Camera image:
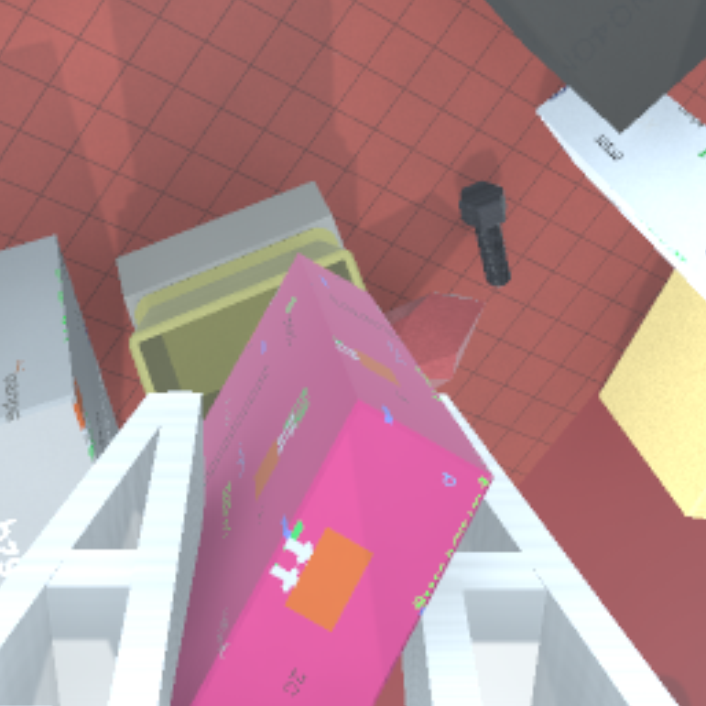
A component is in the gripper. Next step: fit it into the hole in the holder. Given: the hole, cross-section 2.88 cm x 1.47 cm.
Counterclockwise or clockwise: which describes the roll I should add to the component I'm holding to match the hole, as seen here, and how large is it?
Clockwise, 39°.

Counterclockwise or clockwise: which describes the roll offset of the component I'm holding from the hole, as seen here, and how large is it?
Counterclockwise, 39°.

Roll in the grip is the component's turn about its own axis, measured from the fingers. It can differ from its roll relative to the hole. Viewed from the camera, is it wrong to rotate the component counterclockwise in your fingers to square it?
No

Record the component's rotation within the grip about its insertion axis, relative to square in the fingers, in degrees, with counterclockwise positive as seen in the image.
-29°

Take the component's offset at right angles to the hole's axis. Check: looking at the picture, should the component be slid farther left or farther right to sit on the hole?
Farther left

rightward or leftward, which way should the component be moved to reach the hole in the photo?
leftward

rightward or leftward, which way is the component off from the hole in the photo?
rightward

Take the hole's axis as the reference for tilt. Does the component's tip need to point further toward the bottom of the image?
Yes

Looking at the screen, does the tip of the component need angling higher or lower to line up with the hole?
Lower
